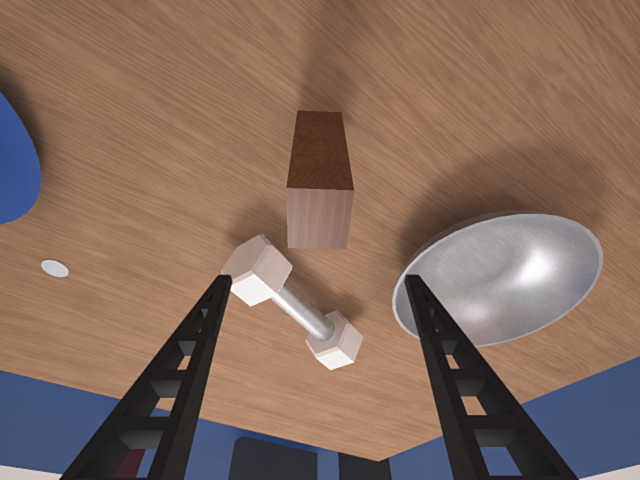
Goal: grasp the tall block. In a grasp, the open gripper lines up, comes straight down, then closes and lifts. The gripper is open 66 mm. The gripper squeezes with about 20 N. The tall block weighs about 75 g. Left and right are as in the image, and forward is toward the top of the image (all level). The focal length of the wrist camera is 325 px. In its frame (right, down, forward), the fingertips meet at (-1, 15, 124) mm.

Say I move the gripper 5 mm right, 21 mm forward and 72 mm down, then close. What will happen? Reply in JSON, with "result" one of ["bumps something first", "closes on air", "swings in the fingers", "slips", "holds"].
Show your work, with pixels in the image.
Open fingertips: (263, 145) and (392, 145)
Their height above the table: 80 mm
Way in: clear.
Between the pads: nothing. They close 7 mm to the side of it.
Answer: {"result": "closes on air"}
